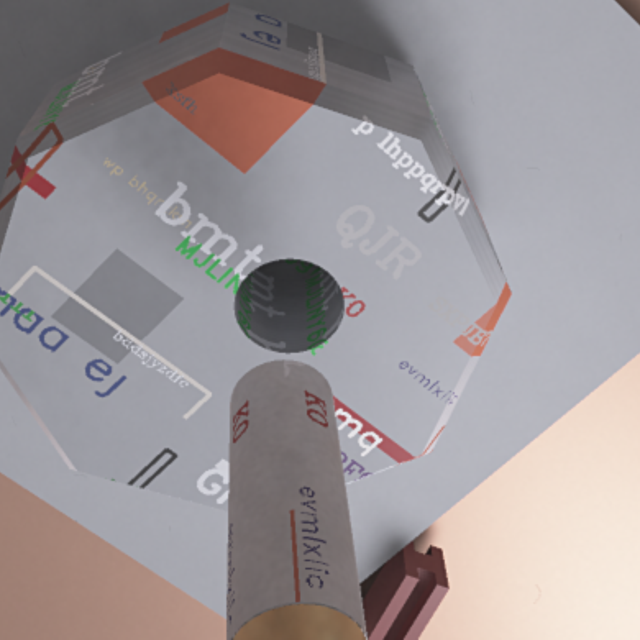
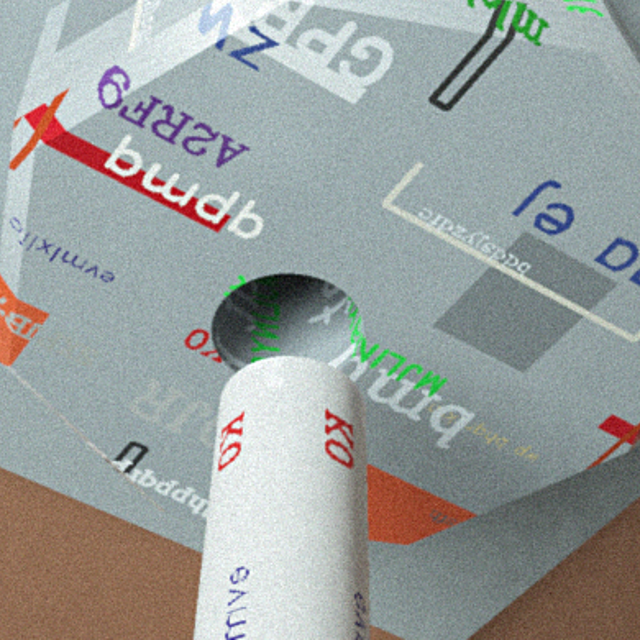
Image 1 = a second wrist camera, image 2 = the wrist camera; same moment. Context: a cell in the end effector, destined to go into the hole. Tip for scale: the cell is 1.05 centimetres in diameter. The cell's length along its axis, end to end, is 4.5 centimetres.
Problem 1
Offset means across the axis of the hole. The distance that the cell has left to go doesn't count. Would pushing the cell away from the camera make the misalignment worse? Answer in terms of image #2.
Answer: No

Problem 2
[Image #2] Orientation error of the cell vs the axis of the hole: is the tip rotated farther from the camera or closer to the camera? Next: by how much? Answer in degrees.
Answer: closer, 0.6°

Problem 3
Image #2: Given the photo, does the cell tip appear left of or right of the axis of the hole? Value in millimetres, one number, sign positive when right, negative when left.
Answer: +0.3

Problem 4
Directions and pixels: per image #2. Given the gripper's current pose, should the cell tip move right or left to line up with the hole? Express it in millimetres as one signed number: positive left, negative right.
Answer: +0.3
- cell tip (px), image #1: (281, 400)
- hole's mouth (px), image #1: (289, 306)
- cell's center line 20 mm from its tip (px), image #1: (292, 568)
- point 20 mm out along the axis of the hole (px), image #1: (288, 435)
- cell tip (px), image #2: (292, 404)
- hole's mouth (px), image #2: (287, 331)
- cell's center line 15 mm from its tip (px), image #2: (284, 591)
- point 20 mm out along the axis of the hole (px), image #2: (291, 541)
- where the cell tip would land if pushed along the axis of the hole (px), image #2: (290, 298)
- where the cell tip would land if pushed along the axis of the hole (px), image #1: (282, 332)

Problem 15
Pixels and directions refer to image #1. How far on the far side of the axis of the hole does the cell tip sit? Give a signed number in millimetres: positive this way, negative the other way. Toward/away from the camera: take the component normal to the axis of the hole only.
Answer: +3.5

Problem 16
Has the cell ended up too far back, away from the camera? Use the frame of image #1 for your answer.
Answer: Yes

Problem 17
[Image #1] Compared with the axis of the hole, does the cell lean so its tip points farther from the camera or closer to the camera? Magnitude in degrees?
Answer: farther, 0.3°
